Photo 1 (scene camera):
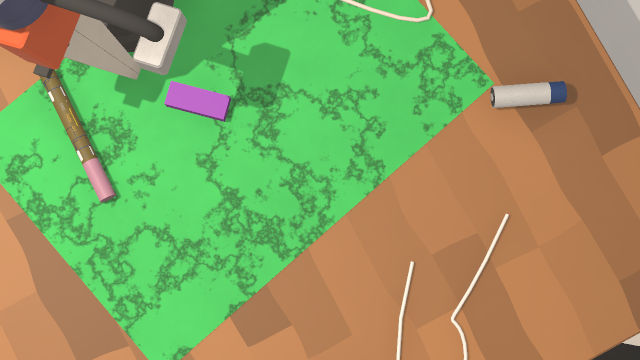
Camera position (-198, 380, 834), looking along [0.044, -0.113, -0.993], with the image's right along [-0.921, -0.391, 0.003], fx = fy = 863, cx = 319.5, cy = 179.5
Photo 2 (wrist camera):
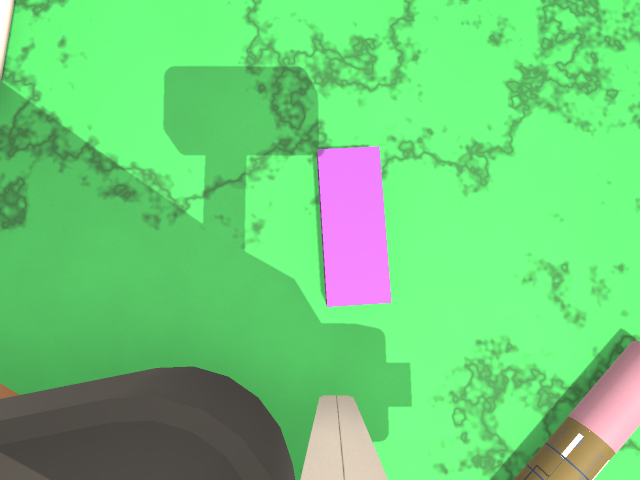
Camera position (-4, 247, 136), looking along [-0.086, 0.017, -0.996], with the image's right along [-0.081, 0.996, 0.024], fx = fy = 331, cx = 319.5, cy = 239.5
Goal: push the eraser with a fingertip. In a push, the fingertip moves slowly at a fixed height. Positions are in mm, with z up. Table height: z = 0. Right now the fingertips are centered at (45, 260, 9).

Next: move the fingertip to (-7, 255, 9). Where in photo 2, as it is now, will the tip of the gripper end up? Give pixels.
(334, 261)

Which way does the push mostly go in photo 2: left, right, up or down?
up

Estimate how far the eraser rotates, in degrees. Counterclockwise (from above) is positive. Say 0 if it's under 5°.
-7

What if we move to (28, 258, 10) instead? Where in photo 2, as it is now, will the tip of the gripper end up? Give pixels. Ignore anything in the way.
(334, 355)

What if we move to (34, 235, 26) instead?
(264, 384)

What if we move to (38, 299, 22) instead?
(457, 405)

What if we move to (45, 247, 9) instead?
(299, 399)
